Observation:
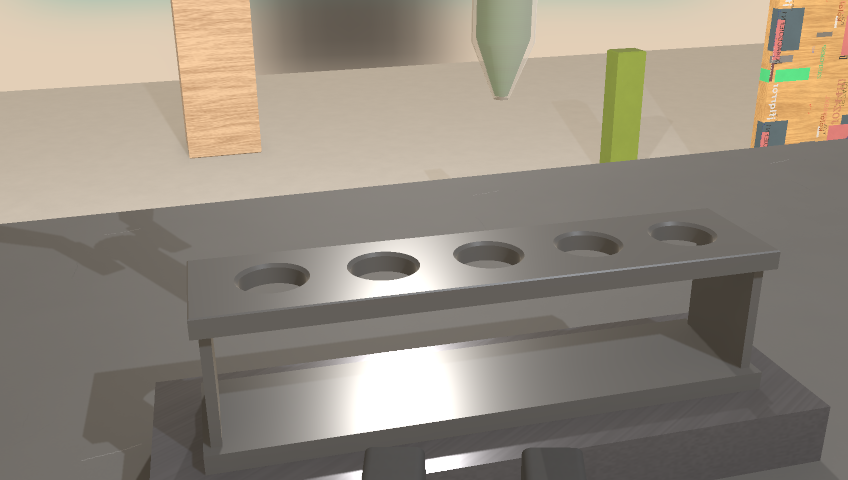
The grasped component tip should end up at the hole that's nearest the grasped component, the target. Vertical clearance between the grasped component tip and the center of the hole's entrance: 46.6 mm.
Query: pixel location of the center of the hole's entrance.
[488, 254]
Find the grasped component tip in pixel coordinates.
[501, 98]
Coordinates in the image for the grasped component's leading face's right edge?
[508, 98]
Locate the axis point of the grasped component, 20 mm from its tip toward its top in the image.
[503, 17]
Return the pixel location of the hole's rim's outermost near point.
[488, 266]
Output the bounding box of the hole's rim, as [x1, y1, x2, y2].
[456, 242, 520, 266]
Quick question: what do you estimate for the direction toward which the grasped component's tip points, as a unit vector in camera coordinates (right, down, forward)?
[0.00, 0.93, 0.36]
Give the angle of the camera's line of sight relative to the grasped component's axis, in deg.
78 degrees
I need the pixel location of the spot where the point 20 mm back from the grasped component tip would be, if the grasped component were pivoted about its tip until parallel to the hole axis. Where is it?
[503, 17]
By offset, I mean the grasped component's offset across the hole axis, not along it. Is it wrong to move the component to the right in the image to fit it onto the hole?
Yes
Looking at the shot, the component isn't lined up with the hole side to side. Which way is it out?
Right
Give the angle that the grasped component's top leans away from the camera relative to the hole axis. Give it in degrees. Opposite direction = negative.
1
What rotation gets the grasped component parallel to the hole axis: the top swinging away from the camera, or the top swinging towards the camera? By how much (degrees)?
towards, 1 degree
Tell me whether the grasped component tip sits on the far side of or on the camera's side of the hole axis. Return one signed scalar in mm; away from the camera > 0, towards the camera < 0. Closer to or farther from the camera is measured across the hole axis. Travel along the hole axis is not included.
-9.6
